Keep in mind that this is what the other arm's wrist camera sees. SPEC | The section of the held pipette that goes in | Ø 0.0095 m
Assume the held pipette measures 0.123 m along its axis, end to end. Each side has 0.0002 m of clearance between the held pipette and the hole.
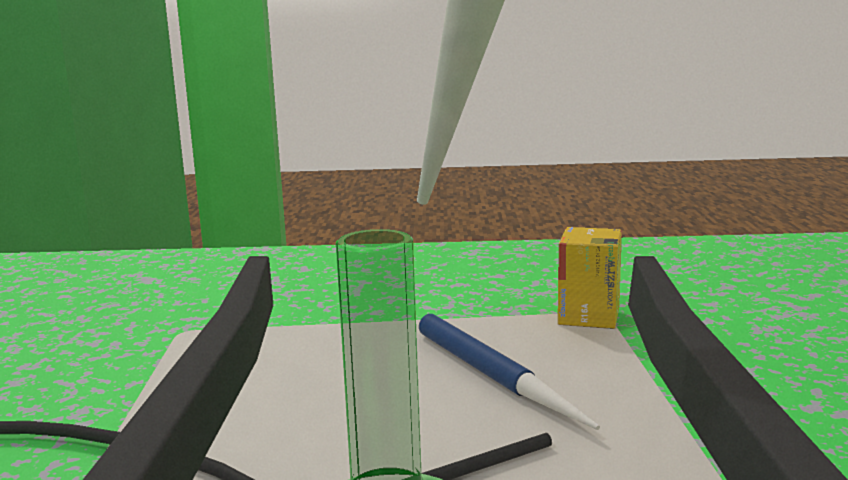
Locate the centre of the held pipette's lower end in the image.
[422, 201]
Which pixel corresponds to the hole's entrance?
[374, 239]
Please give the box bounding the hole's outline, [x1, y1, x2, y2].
[344, 230, 404, 247]
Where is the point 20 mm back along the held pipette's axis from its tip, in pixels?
[449, 97]
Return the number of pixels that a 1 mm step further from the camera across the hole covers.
1.7
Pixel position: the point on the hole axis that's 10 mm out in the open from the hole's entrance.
[371, 179]
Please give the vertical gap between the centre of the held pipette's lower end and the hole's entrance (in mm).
4.3
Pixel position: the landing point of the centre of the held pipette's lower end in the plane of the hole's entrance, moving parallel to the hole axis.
[423, 225]
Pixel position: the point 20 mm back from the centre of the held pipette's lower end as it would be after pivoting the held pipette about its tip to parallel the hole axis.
[418, 83]
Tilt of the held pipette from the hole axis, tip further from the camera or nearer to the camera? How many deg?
20 degrees further
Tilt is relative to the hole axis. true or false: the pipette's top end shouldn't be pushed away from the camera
false
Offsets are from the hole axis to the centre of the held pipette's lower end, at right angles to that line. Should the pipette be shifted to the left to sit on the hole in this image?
Yes
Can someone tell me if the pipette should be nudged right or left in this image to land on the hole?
It should be nudged left.
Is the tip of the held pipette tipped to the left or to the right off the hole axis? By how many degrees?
14 degrees left
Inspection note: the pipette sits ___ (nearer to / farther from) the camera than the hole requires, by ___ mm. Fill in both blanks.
Farther from, 7.2 mm
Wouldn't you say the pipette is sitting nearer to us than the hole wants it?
No
